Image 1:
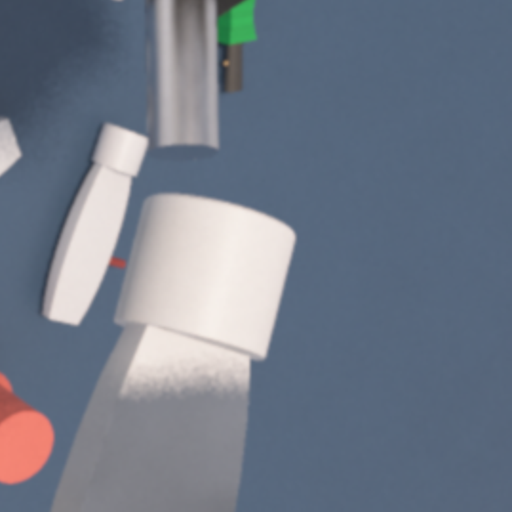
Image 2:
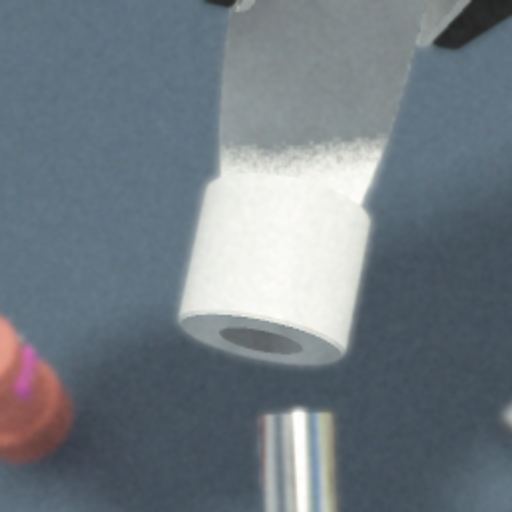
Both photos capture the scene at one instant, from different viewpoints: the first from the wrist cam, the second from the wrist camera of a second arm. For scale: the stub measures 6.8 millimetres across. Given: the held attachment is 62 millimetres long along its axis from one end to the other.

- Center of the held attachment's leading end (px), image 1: (220, 217)
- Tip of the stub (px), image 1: (182, 152)
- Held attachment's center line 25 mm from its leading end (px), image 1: (154, 474)
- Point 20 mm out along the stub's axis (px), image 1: (186, 363)
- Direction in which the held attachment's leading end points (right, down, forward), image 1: [0.25, -0.97, 0.01]
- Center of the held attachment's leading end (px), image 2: (260, 341)
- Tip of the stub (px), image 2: (295, 415)
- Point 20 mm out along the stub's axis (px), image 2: (286, 185)
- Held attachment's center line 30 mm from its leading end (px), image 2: (326, 17)
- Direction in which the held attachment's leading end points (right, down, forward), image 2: [-0.19, 0.97, -0.13]
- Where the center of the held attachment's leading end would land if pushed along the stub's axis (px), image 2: (263, 414)
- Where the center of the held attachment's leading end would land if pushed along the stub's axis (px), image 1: (218, 151)
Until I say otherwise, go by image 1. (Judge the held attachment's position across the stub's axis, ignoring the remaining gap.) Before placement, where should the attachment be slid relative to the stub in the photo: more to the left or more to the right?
It should be slid more to the left.
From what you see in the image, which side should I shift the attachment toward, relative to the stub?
The left
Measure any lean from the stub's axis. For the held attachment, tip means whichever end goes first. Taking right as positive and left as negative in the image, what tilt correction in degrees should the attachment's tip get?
-15°
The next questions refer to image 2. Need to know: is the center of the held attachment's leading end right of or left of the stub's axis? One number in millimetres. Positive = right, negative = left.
-2.7
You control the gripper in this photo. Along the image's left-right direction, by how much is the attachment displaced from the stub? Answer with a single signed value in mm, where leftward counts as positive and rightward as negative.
+2.7 mm
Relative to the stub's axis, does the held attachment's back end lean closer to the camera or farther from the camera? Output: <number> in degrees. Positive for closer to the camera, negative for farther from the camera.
-8
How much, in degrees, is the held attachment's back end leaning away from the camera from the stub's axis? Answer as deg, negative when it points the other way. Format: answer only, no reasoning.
8
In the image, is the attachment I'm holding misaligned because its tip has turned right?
No
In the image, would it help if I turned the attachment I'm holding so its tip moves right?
Yes
